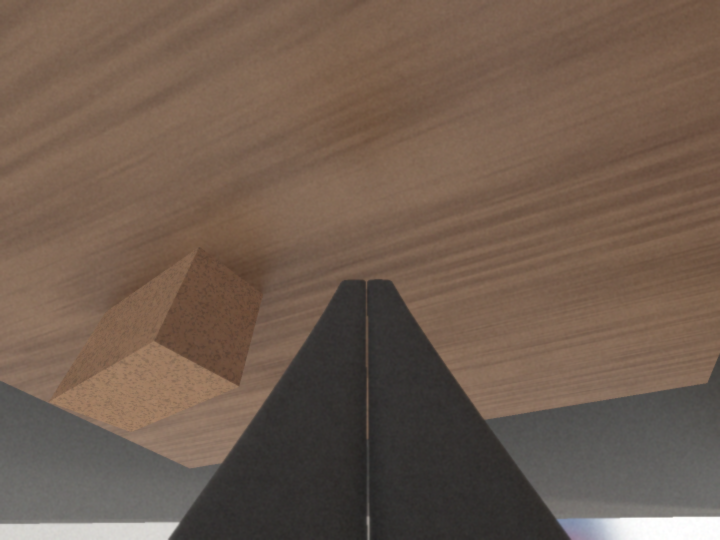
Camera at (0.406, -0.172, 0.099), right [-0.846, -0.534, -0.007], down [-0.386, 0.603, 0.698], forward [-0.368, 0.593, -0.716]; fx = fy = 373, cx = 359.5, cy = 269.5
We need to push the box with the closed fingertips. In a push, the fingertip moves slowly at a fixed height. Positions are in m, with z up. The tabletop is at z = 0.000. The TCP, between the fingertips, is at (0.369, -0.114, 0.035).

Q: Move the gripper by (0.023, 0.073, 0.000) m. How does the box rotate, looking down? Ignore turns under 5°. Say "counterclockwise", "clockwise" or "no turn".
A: clockwise
